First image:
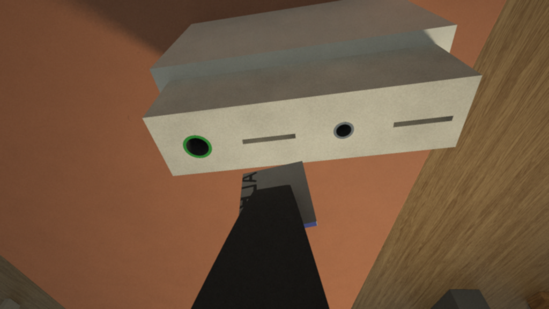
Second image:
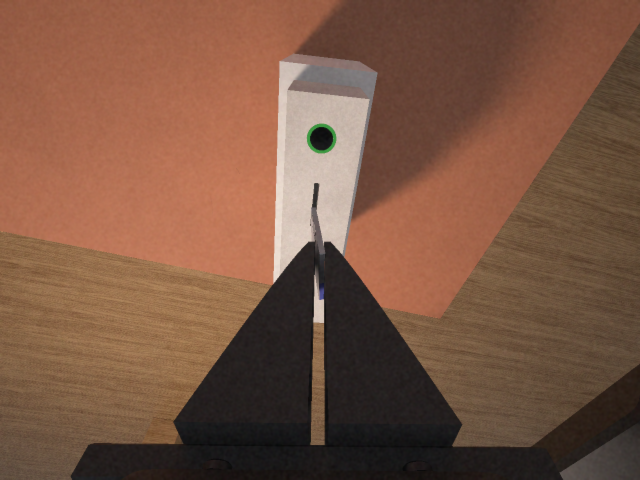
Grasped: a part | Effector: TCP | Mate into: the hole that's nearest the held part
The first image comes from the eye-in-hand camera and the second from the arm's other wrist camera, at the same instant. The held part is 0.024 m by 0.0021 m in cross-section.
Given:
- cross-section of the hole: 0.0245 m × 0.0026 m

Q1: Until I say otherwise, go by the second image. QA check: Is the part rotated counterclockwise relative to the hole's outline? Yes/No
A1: Yes
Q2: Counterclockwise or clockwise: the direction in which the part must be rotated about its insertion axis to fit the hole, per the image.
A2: clockwise
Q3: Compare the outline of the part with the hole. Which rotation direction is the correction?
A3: Clockwise
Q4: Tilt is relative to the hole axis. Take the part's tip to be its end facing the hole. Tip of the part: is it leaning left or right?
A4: Left.
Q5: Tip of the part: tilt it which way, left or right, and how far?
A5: 7° to the right
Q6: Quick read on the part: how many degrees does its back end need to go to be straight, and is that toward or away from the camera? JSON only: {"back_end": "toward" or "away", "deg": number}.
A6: {"back_end": "toward", "deg": 4}
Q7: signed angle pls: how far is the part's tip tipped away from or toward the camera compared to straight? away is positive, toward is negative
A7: -4°
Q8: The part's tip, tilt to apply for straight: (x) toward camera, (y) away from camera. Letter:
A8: y
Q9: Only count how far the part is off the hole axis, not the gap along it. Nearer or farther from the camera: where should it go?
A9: nearer
